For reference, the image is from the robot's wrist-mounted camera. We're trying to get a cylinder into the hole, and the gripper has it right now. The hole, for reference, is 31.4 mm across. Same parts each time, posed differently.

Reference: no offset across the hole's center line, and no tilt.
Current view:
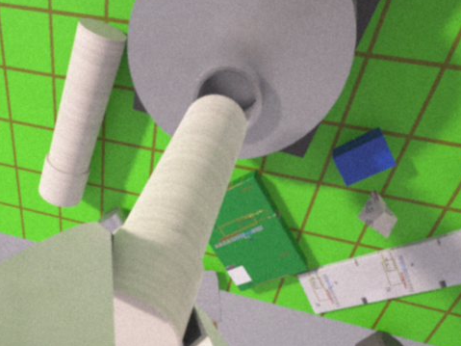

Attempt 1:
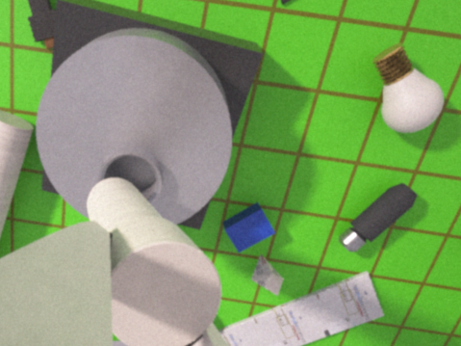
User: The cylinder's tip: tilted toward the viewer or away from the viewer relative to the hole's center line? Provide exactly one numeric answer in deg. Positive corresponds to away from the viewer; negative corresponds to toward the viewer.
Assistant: 19
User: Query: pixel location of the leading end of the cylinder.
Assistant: [114, 205]
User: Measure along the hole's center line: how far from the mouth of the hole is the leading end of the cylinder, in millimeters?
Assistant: 16.6 mm
